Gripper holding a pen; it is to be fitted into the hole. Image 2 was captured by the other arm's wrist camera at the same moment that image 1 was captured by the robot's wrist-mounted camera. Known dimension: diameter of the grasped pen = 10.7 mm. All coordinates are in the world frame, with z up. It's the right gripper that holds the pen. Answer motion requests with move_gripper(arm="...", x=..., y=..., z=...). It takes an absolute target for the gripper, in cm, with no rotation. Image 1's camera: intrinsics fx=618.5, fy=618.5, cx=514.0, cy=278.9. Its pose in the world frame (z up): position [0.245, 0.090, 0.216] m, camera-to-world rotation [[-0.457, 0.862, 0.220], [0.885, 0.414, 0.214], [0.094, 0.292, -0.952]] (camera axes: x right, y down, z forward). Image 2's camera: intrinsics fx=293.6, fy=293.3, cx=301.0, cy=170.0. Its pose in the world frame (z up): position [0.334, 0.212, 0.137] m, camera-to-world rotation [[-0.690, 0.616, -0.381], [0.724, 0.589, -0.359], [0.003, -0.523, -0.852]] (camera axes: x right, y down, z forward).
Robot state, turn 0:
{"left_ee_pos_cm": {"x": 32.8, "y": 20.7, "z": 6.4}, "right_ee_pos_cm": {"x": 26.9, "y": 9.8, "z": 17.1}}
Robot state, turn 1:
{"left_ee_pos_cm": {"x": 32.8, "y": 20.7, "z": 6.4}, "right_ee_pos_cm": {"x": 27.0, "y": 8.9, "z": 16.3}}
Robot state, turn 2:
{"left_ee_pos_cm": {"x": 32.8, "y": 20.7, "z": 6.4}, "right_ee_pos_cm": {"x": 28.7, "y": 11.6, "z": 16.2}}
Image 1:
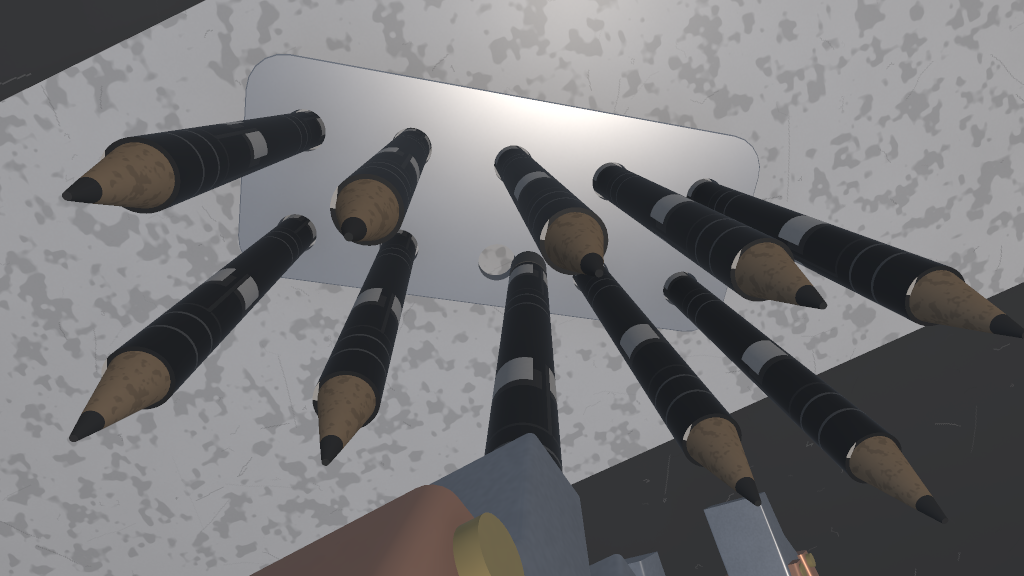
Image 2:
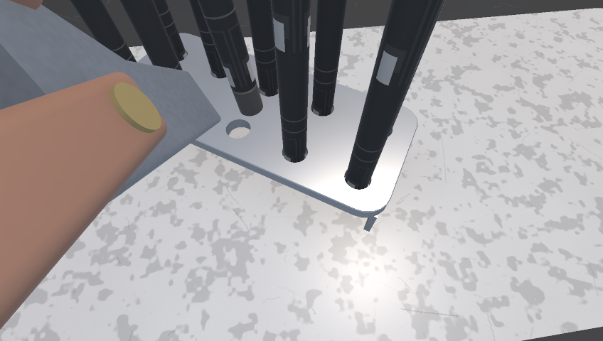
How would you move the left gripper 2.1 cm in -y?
move_gripper(arm="left", x=32.8, y=18.6, z=6.4)

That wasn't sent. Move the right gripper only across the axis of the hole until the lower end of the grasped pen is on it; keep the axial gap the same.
move_gripper(arm="right", x=29.3, y=10.9, z=16.2)
